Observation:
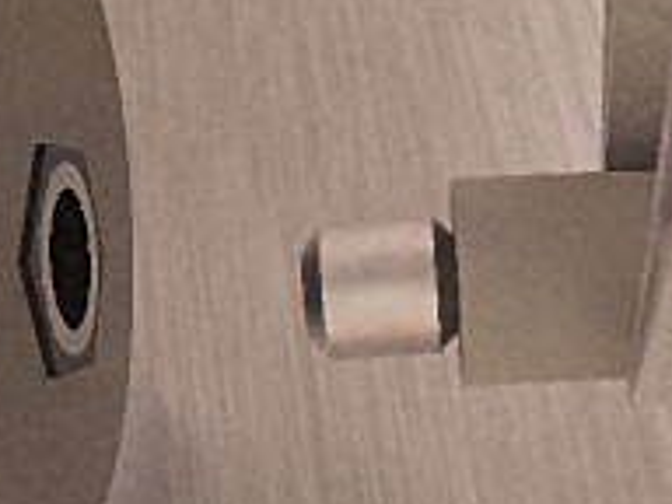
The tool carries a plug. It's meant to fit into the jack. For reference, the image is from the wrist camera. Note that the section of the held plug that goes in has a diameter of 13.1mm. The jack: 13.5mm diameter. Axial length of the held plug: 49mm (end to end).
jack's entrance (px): (71, 258)
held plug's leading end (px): (307, 293)
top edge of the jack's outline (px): (68, 187)
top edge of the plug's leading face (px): (304, 246)
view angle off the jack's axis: 73°
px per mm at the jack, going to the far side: 3.1
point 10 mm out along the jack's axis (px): (175, 251)
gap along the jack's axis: 21.7 mm
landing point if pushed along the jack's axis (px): (84, 306)
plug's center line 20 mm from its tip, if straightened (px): (520, 289)

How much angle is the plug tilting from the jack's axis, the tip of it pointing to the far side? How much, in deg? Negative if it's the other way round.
+1

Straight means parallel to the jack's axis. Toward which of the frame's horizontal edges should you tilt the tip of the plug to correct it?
Toward the top edge

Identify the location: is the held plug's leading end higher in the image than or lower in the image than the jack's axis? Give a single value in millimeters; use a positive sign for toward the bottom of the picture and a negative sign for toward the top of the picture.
+4.6

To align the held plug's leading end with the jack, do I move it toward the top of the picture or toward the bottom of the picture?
up

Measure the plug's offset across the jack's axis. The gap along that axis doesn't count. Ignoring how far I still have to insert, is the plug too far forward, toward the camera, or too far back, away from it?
It's too far back.

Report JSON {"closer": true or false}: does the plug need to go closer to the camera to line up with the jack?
{"closer": true}
